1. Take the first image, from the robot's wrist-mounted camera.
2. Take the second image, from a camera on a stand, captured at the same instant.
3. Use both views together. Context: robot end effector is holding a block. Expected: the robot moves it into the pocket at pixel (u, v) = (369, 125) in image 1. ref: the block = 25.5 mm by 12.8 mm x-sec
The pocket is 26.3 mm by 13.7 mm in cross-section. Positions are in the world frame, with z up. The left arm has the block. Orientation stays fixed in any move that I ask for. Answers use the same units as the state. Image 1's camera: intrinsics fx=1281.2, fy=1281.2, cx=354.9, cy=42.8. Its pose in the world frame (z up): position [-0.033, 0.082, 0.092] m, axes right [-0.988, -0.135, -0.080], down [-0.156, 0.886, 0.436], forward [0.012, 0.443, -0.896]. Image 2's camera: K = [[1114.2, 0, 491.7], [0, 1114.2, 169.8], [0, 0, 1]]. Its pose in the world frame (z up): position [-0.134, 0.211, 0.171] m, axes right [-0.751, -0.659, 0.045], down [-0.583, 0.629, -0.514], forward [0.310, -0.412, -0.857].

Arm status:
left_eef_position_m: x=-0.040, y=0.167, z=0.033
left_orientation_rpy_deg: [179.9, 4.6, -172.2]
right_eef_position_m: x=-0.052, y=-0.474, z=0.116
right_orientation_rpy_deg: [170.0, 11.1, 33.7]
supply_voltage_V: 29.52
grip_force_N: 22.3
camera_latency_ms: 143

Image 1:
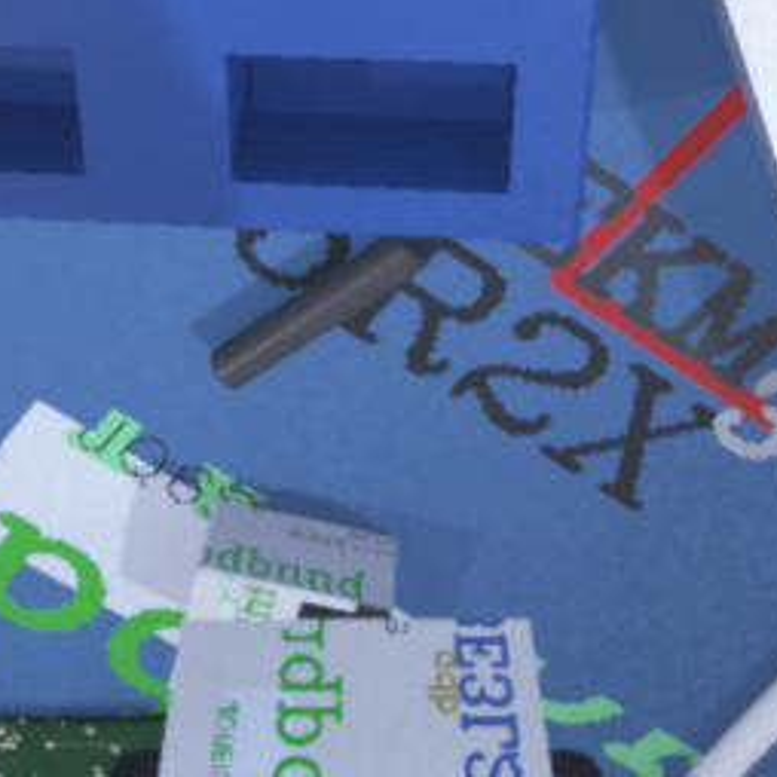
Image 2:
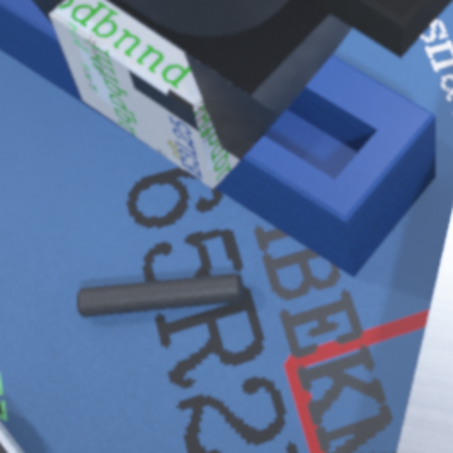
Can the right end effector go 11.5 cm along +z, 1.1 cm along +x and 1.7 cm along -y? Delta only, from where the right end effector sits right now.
x=0.011, y=-0.017, z=0.115

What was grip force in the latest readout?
22.3 N
